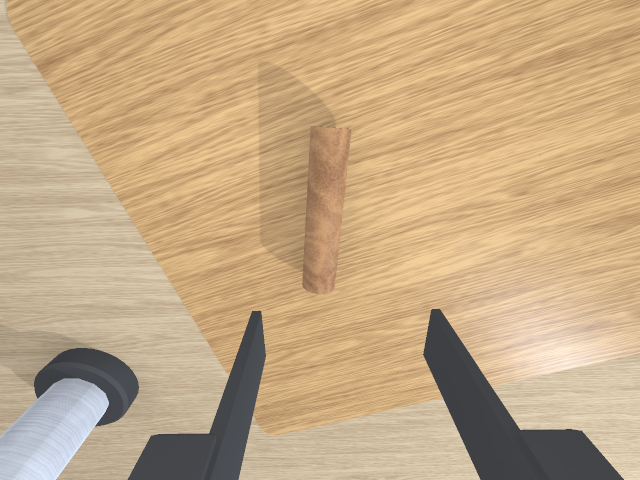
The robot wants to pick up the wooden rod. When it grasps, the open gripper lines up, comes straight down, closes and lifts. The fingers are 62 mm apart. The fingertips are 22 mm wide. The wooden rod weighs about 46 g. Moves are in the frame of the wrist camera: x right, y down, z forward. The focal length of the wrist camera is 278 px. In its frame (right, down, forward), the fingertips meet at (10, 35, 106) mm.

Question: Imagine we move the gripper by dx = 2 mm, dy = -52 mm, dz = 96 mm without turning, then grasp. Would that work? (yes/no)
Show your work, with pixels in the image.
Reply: Open fingertips: (293, 217) and (378, 217)
Their height above the table: 25 mm
Way in: clear.
The fingers overlap it by 3 mm from their tips.
They meet a corner or a slope.
That's too steep for friction to hold.
Answer: no

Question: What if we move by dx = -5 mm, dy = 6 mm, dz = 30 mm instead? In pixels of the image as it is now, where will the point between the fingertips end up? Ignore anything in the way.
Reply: (329, 323)

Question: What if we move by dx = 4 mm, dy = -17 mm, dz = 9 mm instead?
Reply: (352, 283)
